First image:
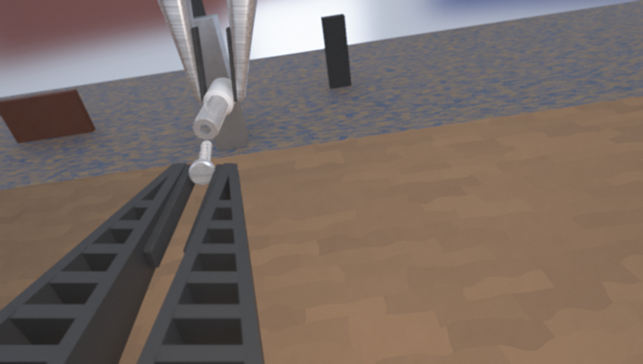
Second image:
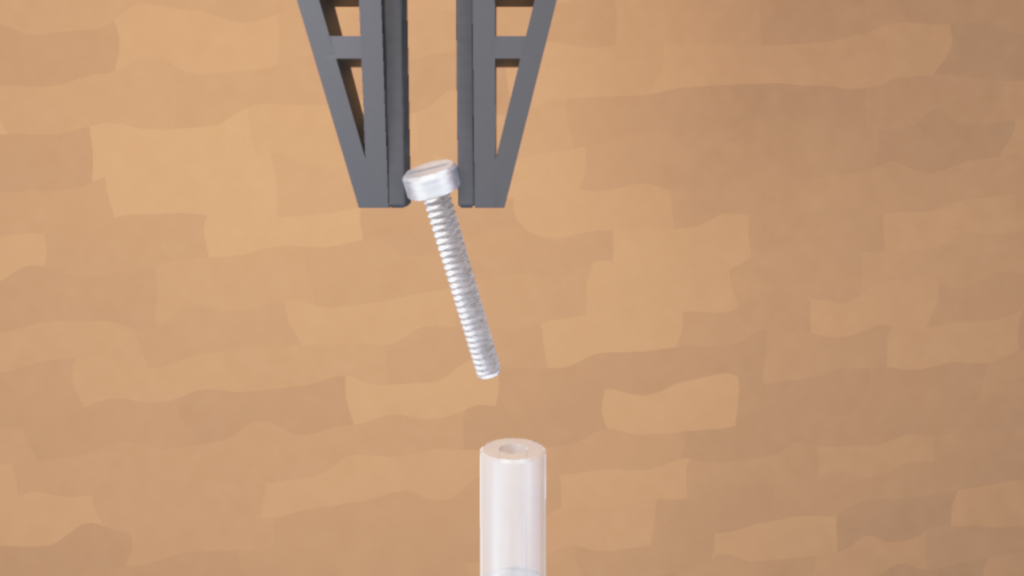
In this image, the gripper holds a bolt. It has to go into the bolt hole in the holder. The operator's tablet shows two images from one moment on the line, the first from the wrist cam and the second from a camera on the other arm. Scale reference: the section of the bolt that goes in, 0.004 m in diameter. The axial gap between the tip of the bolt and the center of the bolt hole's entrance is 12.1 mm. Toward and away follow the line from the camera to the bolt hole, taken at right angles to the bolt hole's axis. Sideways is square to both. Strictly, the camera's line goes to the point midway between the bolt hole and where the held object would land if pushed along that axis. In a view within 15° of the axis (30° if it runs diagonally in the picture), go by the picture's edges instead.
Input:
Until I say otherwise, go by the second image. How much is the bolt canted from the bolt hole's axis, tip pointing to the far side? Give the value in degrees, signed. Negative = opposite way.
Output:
16

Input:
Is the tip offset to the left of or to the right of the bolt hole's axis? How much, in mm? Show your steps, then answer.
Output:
Tip at (489,372), bolt hole at (512,448)
Gap along the axis ≈ 12.1 mm
Pushed straight in, it lands at (489,448)
Its miss has a component of 23.3 px left
Scale that way ≈ 6.49 px/mm
Offset = 23.3 / 6.49 = 3.6 mm
Answer: 3.6 mm left

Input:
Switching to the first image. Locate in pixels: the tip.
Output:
(206,145)

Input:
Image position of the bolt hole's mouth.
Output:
(205,129)

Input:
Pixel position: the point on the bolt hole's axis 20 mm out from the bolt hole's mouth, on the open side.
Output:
(191,157)

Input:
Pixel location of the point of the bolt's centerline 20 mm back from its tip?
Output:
(204,161)

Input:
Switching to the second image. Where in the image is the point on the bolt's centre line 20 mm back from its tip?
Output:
(454,254)

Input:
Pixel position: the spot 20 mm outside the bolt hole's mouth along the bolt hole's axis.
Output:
(512,321)

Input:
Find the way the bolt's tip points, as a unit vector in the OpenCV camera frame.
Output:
[0.24, 0.88, 0.41]

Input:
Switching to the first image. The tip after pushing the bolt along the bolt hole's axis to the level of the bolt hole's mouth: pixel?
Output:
(214,129)

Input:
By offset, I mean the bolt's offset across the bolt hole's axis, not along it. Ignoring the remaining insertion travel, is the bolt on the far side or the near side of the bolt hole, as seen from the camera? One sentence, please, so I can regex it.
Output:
It is on the near side.

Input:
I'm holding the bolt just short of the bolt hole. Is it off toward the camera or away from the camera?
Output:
It's off toward the camera.
